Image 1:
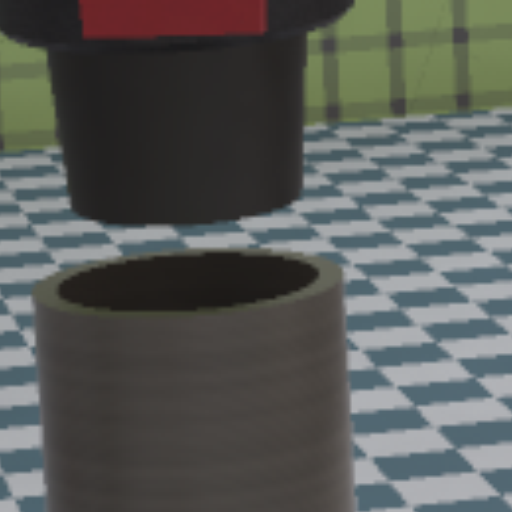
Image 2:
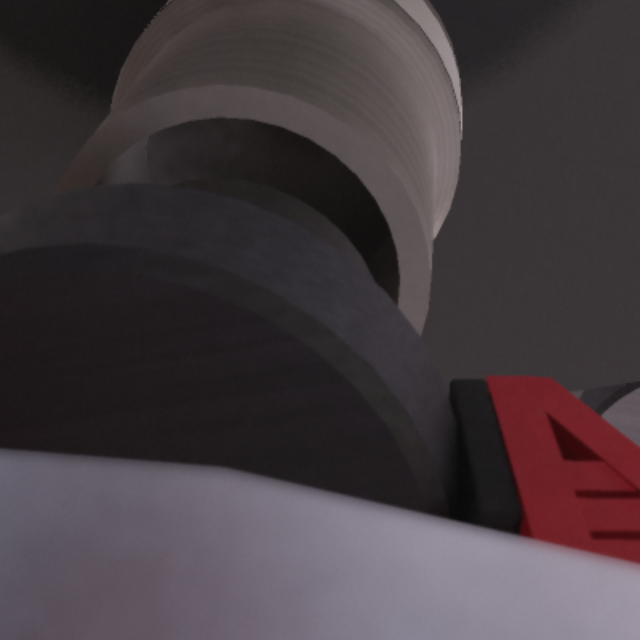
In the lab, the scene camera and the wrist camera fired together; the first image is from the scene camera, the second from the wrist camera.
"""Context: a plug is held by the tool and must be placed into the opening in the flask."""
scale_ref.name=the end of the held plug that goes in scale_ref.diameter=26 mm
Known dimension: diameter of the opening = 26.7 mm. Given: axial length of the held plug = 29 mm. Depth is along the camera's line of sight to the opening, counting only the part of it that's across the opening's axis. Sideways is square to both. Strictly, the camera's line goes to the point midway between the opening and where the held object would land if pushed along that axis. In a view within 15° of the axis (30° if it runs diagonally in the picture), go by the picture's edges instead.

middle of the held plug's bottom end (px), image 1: [186, 198]
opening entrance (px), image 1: [188, 281]
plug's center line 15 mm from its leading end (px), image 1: [177, 53]
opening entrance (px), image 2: [235, 280]
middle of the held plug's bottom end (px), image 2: [230, 328]
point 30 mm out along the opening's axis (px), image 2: [161, 476]
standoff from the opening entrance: 8.4 mm
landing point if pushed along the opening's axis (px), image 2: [246, 283]
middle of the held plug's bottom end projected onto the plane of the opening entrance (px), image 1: [191, 279]
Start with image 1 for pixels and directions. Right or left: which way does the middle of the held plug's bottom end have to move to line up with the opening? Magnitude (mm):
left, 0.3 mm
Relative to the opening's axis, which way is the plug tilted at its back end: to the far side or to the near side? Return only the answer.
near side
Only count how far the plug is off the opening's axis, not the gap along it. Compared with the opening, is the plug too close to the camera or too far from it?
Too far
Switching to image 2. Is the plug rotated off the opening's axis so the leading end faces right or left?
right
